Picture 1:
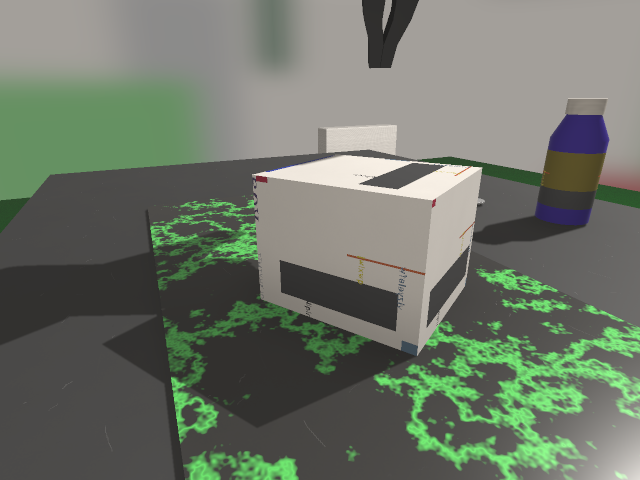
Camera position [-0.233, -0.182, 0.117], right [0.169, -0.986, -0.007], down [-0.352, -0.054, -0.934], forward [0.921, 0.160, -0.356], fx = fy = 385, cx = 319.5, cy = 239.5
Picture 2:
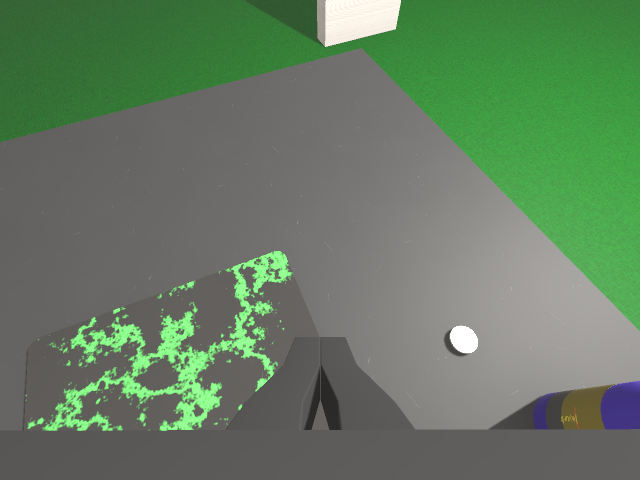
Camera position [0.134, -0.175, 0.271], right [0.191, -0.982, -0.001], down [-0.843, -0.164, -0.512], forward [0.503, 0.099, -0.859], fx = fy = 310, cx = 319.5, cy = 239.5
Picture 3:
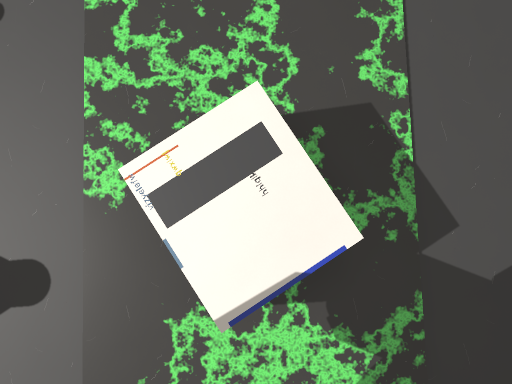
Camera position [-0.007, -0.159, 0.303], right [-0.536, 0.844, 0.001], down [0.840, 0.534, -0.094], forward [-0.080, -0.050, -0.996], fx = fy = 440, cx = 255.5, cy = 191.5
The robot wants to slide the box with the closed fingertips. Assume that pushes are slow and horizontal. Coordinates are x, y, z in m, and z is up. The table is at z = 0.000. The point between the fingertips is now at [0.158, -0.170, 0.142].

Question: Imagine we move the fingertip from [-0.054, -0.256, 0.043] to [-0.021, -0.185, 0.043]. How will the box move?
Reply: It slides along with almost no turn.
